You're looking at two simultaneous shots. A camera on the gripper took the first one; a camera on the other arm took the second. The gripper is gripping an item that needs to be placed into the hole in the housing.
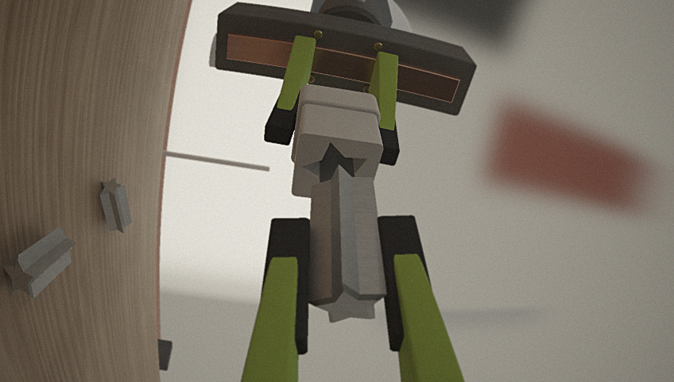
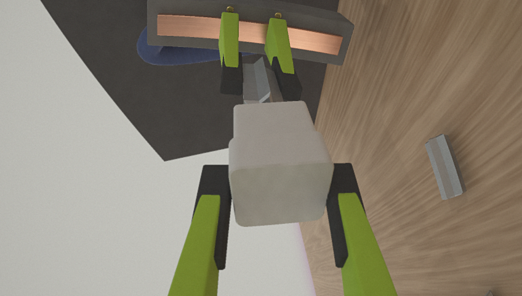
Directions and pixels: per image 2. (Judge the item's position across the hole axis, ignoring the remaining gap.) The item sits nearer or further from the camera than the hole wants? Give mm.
Nearer, 2.1 mm.

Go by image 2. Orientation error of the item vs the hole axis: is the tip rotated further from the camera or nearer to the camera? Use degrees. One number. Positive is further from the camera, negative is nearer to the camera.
-2

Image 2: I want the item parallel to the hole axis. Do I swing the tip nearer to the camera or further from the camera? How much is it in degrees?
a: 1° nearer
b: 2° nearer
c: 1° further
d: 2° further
d

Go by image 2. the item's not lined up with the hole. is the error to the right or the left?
to the left

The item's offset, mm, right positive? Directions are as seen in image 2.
-1.6 mm
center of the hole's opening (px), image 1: (335, 171)
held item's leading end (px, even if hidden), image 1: (343, 186)
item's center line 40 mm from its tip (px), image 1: (348, 306)
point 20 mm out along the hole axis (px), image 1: (336, 215)
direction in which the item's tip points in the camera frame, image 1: [-0.02, -0.67, 0.74]
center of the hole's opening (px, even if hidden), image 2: (270, 130)
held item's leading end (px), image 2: (263, 112)
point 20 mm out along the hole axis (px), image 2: (265, 102)
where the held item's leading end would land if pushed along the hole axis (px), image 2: (265, 126)
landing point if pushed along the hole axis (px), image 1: (342, 167)

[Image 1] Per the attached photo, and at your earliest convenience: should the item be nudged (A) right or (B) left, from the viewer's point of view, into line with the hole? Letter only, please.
B

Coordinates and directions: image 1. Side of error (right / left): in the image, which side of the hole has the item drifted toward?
Right
